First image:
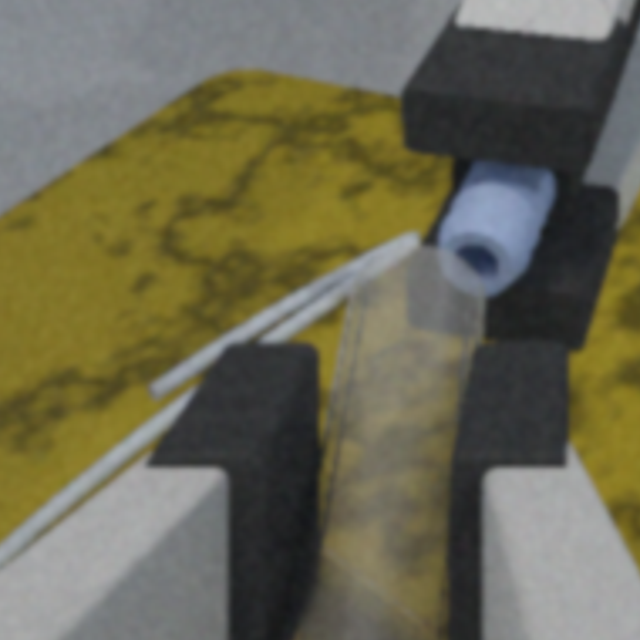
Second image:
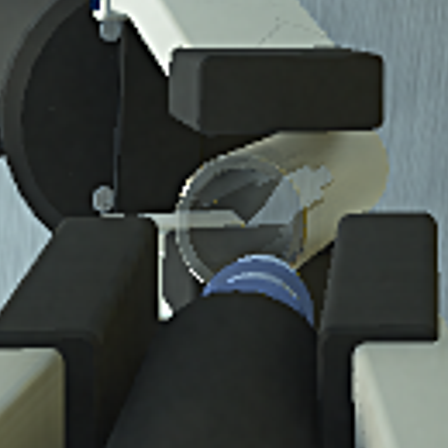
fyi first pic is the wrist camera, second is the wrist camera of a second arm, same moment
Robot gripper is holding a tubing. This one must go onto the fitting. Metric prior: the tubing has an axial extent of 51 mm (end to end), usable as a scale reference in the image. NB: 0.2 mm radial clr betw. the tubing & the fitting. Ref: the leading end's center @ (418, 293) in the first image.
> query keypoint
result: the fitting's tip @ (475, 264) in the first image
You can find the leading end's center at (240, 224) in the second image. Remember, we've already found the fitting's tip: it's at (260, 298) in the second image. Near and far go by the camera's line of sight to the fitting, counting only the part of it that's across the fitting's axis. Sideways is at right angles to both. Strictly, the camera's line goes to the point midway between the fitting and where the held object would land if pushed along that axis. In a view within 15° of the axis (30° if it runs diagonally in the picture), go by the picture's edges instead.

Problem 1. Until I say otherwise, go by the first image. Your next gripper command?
Tilt the tubing's rear end 14° left and 4° to the near side, pivoting on its leading end. Move the tubing 4.7 mm right and 2.1 mm to the far side. Then push it straight on.
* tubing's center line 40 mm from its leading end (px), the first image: (375, 611)
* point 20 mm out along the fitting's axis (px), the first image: (428, 367)
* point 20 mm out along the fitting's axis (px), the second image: (279, 229)
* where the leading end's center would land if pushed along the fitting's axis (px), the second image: (225, 265)
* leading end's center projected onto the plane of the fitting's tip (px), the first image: (448, 235)
